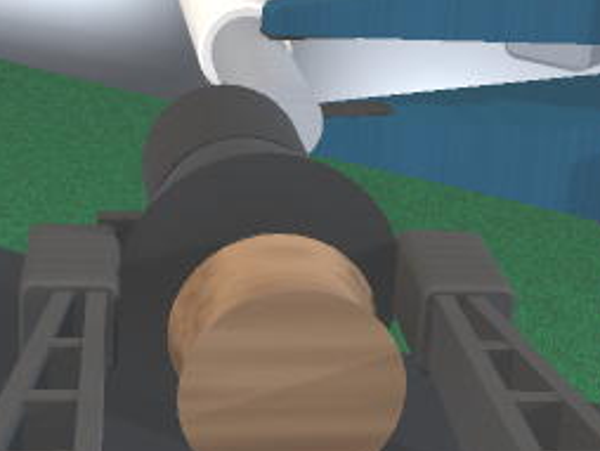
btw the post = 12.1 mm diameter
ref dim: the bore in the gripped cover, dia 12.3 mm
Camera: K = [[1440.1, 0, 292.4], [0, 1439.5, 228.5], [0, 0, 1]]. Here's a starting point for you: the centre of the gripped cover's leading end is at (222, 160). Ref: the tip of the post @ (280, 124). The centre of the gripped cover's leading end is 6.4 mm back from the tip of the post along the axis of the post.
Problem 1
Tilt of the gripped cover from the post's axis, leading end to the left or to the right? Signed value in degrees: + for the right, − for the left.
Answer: 0

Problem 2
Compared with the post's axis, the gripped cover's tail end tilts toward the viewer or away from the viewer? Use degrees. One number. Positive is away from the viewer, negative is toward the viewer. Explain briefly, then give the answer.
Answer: Leading end at (222, 160)
50 mm back along its center line: (270, 320)
If it were straight, that would be at (270, 315)
The difference has a component of 4.2 px away from the viewer
At about 8.59 px/mm, that's 4.2 / 8.59 = 0.5 mm
Its tail end leans asin(0.5 / 50) = 1° that way, so its leading end points toward the viewer
Final answer: 1
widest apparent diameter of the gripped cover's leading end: 160 px
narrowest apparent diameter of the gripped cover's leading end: 149 px
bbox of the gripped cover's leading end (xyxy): [142, 84, 301, 234]
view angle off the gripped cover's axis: 20°
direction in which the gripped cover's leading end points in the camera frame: [-0.15, -0.38, 0.91]
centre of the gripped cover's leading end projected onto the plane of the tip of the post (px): (217, 146)
